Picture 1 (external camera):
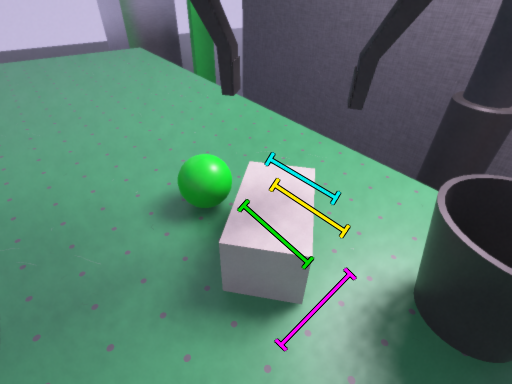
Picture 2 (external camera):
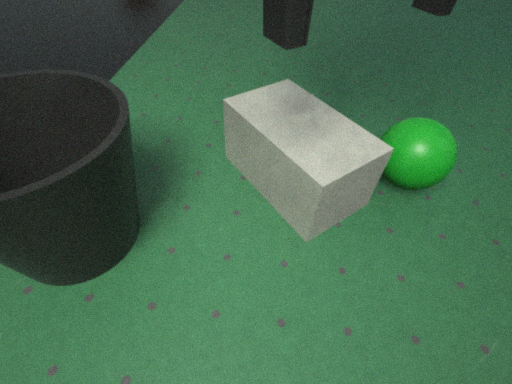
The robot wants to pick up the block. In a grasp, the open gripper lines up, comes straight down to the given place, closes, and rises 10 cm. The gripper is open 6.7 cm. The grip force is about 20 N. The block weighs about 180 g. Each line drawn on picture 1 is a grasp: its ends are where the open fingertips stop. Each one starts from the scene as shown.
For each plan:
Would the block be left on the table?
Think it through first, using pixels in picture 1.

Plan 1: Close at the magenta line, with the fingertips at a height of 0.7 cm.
Open fingertips: (281, 344) and (349, 273)
Way in: clear.
Between the pads: nothing. They close 0.3 cm to the side of it.
Answer: Yes

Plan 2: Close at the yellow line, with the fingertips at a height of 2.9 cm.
Open fingertips: (274, 184) and (344, 231)
Way in: a finger hits the block at (268, 171).
Answer: Yes
